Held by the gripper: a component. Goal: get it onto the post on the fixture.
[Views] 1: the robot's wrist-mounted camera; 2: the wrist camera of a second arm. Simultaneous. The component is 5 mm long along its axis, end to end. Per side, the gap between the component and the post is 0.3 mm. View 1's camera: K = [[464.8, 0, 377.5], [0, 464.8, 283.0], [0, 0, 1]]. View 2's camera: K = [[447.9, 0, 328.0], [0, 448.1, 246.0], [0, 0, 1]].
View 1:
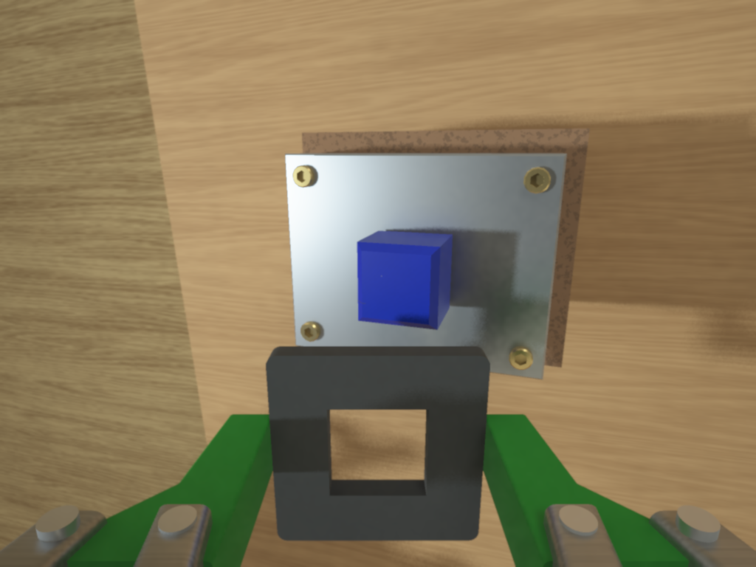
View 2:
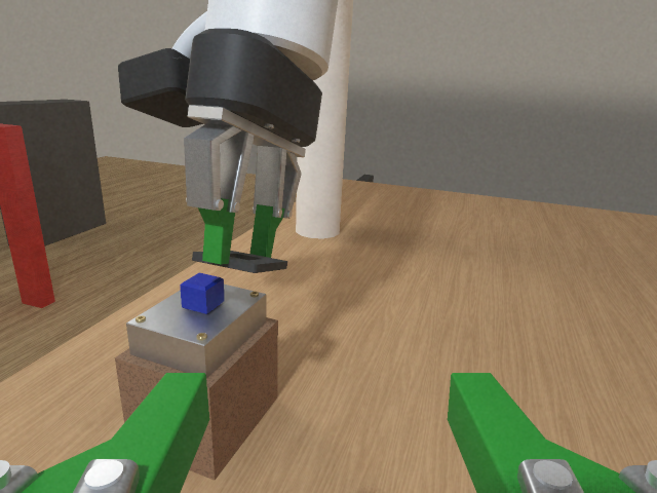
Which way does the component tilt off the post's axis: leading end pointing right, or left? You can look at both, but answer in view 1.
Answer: Left

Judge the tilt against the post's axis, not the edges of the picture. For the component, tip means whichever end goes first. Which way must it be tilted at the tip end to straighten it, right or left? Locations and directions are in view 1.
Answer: right

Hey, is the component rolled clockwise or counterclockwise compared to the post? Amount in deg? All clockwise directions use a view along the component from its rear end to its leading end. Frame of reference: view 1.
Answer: 0°

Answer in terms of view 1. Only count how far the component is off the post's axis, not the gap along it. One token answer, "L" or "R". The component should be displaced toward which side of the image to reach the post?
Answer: L

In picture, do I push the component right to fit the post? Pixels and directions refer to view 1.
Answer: No

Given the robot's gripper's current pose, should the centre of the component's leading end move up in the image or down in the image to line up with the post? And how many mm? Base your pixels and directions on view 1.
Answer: 27.1 mm up

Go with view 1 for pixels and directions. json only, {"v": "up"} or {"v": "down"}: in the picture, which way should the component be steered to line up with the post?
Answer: {"v": "up"}
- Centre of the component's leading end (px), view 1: x=377, y=439
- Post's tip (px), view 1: x=395, y=287
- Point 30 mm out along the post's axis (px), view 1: x=340, y=341
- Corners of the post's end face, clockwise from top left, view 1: x=361, y=250, x=431, y=255, x=428, y=324, x=362, y=317
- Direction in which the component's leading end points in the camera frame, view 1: [0.00, -0.26, 0.96]
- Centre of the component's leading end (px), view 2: x=241, y=264
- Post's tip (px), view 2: x=201, y=279
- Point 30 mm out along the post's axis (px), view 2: x=199, y=232
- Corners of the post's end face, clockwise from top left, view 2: x=183, y=281, x=199, y=272, x=219, y=277, x=204, y=286
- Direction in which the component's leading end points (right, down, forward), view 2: [-0.15, 0.99, 0.06]
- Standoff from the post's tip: 14.6 mm
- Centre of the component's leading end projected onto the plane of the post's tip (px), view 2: x=242, y=288
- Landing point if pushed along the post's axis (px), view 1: x=398, y=402

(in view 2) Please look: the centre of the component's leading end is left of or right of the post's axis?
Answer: Right

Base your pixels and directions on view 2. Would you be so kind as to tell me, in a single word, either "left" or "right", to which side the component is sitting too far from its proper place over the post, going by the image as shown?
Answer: right
